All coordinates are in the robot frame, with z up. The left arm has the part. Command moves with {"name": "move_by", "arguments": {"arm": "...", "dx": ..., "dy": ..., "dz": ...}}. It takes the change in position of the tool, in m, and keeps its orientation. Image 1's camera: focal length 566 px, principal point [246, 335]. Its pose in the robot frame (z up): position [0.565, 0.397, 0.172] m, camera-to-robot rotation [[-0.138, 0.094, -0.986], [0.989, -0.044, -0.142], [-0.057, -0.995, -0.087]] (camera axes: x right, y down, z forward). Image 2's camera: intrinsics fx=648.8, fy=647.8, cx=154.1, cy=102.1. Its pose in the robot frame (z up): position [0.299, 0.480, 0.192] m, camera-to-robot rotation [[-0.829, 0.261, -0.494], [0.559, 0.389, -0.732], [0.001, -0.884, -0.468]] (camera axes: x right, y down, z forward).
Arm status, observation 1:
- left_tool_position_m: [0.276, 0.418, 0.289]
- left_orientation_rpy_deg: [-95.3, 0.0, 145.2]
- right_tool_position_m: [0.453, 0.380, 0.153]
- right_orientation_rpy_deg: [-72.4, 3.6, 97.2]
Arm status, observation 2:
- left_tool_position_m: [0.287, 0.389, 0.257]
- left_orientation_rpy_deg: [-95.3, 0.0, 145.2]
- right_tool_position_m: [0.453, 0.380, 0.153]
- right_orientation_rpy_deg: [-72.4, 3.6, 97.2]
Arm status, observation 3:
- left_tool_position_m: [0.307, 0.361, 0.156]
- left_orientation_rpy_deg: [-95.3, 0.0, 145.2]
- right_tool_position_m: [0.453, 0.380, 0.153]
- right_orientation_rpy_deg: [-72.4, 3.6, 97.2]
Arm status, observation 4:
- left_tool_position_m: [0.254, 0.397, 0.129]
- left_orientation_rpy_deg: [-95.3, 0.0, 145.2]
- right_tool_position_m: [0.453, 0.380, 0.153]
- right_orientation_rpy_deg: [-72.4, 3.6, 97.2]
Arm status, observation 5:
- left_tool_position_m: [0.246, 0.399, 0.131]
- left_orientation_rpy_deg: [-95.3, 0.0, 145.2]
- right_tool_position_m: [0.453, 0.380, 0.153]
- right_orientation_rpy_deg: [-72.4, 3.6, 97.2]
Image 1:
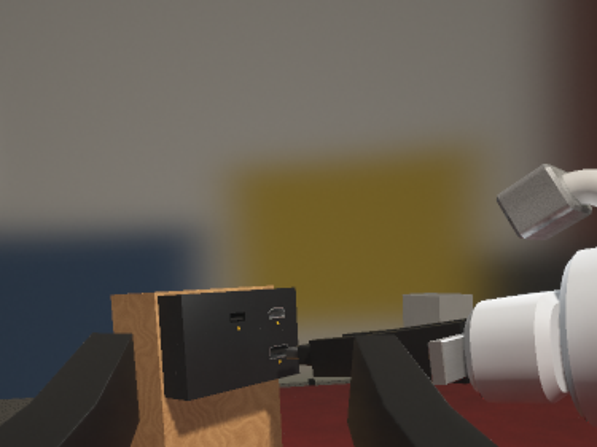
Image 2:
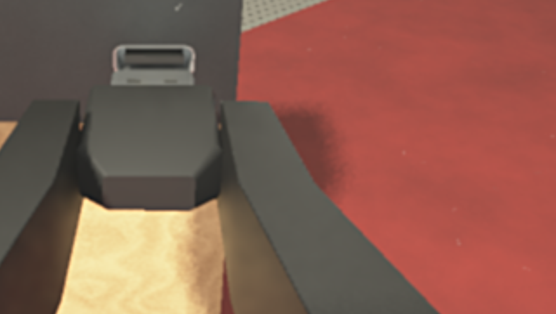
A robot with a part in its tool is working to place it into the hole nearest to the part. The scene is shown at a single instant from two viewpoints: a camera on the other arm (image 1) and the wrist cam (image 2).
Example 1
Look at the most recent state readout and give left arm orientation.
[-95.3, 0.0, 145.2]
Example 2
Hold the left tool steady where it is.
{"name": "move_by", "arguments": {"arm": "left", "dx": 0.000, "dy": 0.000, "dz": 0.000}}
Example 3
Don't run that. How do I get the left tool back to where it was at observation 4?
{"name": "move_by", "arguments": {"arm": "left", "dx": 0.008, "dy": -0.002, "dz": -0.002}}
